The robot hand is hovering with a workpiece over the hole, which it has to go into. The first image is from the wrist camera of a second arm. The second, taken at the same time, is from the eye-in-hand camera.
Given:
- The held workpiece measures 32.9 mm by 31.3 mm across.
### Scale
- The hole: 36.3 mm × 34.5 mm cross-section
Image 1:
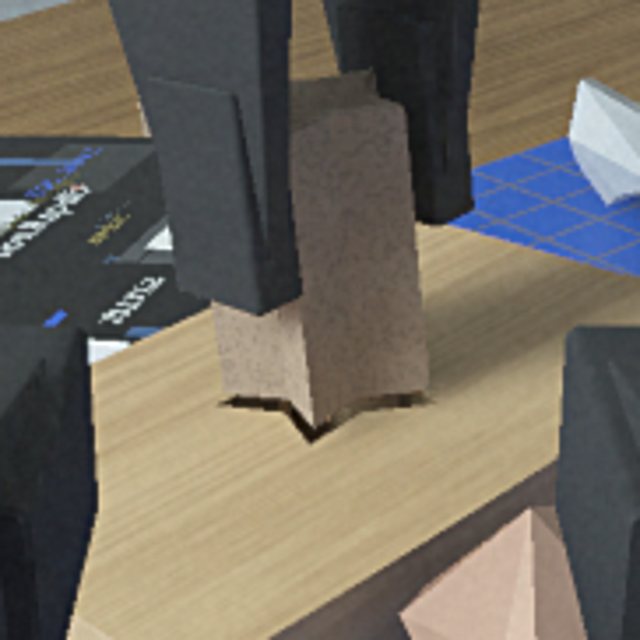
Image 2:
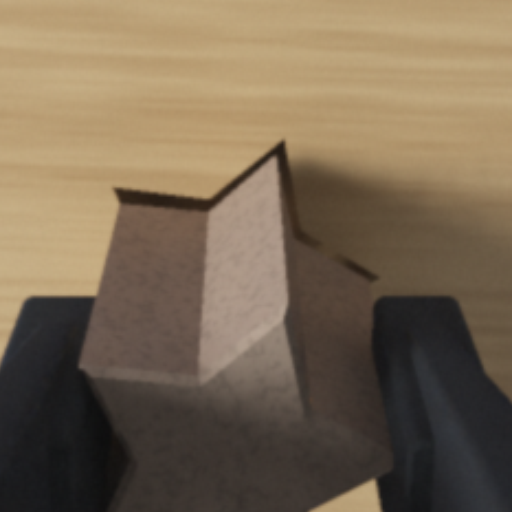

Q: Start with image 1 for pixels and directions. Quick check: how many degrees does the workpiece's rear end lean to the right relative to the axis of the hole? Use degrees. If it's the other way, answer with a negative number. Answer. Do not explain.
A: 0
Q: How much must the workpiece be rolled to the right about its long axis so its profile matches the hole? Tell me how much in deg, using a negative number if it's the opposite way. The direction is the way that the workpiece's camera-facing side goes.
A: -2
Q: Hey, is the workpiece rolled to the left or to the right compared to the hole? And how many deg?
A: 2° right
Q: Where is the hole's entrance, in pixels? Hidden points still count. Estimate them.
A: (332, 387)
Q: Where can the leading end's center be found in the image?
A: (331, 379)
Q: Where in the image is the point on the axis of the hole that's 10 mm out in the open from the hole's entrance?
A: (325, 331)
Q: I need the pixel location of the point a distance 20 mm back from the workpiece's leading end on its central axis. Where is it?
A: (318, 265)
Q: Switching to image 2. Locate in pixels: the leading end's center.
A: (232, 277)
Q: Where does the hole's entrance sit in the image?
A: (232, 273)
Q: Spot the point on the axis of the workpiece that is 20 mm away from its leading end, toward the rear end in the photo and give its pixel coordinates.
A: (231, 343)
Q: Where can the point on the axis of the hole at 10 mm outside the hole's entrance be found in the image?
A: (232, 304)
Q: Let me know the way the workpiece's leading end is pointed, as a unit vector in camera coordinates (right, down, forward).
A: [0.00, -0.38, 0.93]
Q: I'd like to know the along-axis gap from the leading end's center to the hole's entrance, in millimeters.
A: 1
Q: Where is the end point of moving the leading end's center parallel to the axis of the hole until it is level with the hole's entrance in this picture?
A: (232, 273)
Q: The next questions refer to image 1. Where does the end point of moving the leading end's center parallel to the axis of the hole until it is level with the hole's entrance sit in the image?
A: (332, 387)
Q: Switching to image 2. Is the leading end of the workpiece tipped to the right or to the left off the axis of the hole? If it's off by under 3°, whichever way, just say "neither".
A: neither
